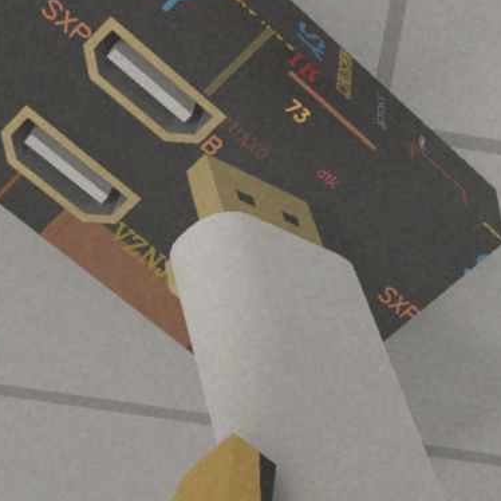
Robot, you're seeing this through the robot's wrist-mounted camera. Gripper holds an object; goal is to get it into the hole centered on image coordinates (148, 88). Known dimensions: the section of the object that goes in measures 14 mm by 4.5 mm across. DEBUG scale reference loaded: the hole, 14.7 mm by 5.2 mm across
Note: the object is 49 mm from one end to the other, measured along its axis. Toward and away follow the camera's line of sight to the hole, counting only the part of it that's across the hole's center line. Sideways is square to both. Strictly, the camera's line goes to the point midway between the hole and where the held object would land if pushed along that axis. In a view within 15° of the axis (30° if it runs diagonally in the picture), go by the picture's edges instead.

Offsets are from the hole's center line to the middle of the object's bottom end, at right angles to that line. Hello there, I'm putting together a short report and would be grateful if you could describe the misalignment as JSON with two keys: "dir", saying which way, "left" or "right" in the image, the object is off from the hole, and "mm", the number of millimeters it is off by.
{"dir": "right", "mm": 12.6}
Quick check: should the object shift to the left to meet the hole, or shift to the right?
It should shift to the left.
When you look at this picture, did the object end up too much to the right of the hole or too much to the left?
right
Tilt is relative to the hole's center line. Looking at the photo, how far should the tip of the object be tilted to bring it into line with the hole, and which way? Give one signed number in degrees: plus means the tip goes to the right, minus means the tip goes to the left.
25°
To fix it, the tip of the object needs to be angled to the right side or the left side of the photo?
It needs to be angled to the right side.
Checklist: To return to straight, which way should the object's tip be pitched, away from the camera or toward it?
The tip should be pitched 13° away from the camera.
